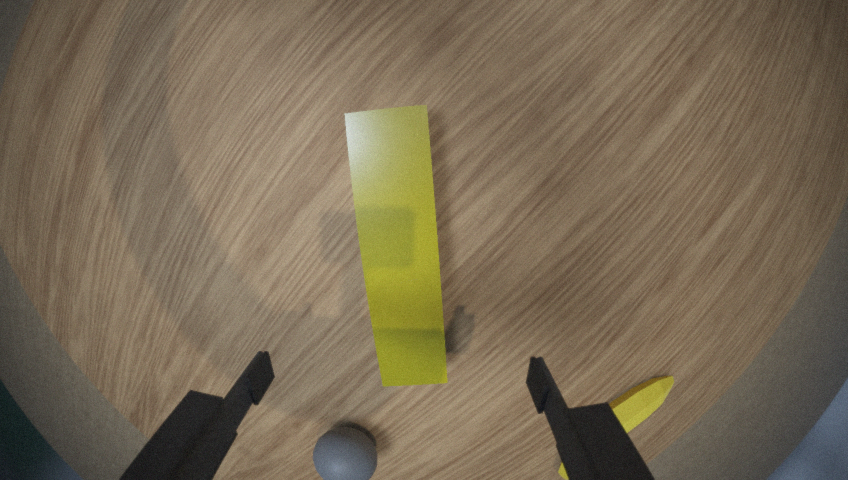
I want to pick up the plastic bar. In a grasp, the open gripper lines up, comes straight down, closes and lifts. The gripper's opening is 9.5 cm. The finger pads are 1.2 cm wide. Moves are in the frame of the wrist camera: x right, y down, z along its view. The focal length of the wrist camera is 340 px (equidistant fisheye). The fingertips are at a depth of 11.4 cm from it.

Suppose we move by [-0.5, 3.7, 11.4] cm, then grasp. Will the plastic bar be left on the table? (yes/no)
no

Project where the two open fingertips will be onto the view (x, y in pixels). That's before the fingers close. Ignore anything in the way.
[337, 357] and [471, 359]

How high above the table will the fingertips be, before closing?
0.6 cm

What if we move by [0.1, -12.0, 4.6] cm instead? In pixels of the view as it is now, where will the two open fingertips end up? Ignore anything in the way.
[314, 99] and [499, 97]

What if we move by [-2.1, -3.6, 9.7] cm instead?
[303, 257] and [451, 258]
